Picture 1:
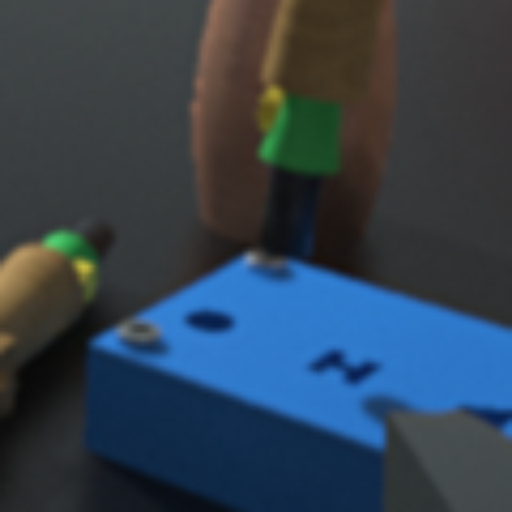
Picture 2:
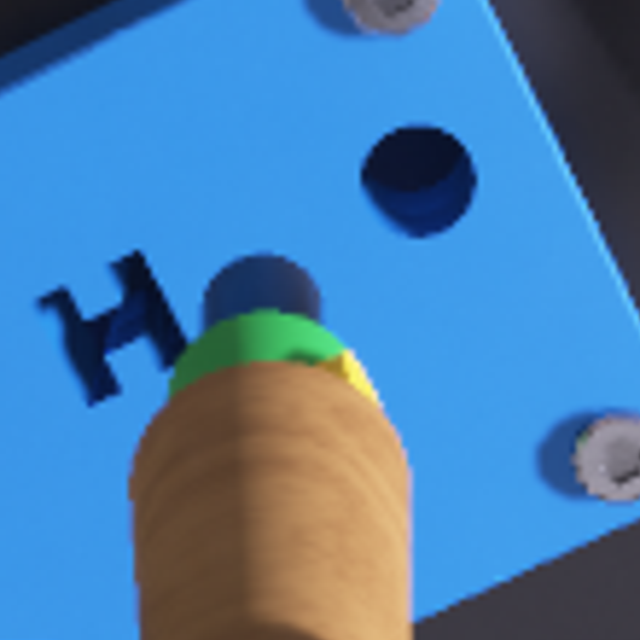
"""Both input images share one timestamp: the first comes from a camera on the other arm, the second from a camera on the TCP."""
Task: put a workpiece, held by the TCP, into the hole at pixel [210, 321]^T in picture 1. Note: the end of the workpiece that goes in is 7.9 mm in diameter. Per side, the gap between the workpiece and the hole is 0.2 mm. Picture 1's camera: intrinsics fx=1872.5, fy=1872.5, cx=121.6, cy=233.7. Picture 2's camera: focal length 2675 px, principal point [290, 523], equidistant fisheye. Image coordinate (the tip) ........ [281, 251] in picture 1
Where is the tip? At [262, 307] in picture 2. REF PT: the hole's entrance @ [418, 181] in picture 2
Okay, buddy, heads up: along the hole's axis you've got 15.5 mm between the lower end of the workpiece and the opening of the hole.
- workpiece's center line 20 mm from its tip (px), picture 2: [267, 444]
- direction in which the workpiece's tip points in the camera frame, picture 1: [-0.16, 0.94, 0.30]
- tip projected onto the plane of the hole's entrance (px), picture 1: [272, 344]
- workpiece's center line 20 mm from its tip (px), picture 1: [307, 125]
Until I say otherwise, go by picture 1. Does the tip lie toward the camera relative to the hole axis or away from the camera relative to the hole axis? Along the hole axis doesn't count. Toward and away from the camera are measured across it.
toward
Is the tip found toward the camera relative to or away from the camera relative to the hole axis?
toward
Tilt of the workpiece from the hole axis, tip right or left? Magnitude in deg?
left, 6°
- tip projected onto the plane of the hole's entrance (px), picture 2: [264, 248]
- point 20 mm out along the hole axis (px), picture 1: [220, 203]
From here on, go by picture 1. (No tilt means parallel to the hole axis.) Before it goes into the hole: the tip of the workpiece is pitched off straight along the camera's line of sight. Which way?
Toward the lens
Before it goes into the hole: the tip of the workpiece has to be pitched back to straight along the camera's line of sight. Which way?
Away from the lens
